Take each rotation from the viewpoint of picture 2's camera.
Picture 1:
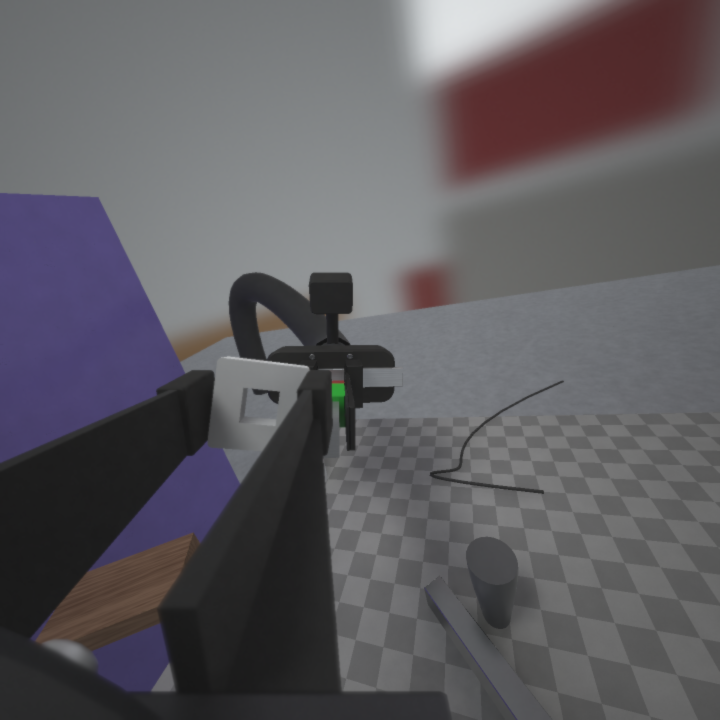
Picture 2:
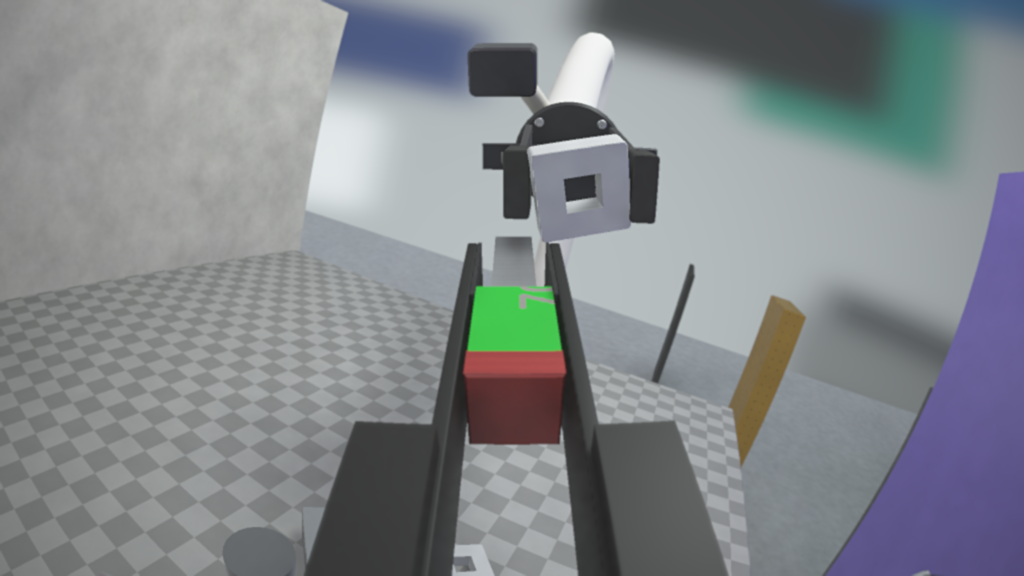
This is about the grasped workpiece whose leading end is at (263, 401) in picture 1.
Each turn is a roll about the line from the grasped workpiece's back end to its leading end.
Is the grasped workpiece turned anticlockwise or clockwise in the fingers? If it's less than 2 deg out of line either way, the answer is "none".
Anticlockwise
